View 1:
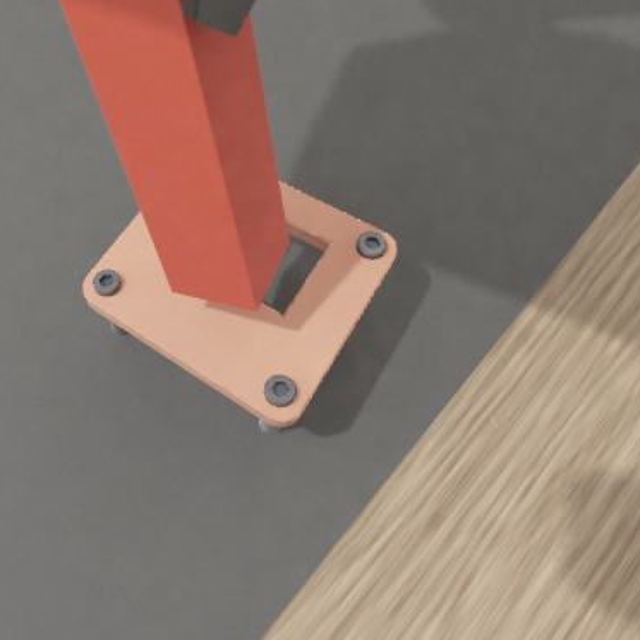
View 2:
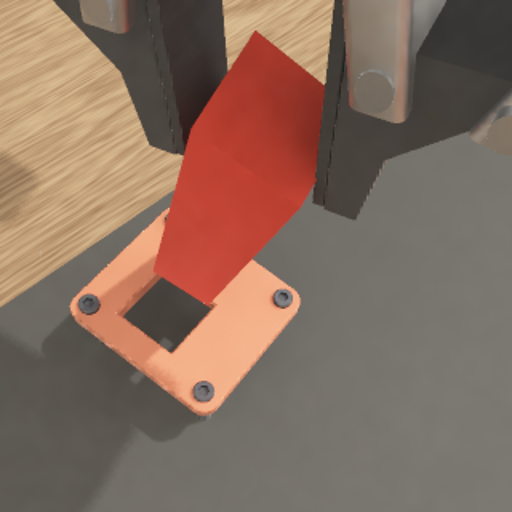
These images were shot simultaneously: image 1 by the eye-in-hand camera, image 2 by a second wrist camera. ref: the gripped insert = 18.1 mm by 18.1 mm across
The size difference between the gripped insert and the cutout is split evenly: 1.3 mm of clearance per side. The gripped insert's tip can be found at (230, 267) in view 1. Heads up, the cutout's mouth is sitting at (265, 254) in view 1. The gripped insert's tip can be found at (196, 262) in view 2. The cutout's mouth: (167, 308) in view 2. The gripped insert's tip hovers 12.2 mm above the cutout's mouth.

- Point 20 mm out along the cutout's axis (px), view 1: (272, 205)
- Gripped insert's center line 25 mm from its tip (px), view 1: (204, 173)
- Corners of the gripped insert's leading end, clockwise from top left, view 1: (208, 229), (289, 243), (256, 312), (172, 292)
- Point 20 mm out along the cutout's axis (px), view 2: (161, 275)
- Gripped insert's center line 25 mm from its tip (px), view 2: (212, 234)
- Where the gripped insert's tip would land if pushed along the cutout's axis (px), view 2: (197, 283)
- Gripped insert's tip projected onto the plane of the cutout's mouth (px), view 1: (229, 293)
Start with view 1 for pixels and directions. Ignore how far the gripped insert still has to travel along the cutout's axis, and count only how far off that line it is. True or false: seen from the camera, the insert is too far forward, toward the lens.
True
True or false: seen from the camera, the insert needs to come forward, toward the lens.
False
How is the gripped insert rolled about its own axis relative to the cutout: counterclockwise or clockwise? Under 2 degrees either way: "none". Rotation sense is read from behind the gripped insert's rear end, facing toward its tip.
Counterclockwise
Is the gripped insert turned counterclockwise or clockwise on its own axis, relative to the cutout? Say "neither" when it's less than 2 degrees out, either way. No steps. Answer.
Counterclockwise
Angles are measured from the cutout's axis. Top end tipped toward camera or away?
away
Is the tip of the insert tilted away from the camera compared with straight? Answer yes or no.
no
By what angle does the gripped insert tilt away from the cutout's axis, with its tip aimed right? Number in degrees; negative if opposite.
13
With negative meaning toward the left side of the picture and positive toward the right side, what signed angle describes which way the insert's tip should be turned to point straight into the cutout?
-13°
